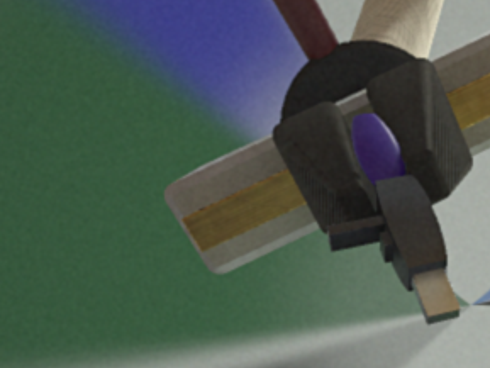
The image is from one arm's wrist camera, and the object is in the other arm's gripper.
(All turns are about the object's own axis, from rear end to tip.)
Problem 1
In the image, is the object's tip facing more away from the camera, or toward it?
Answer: Toward
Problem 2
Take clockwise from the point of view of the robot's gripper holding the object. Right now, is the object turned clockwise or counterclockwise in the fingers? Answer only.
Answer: Counterclockwise
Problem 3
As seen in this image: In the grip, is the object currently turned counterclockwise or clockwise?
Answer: Clockwise
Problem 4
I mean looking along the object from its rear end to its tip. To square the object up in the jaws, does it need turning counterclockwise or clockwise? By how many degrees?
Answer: 18 degrees clockwise
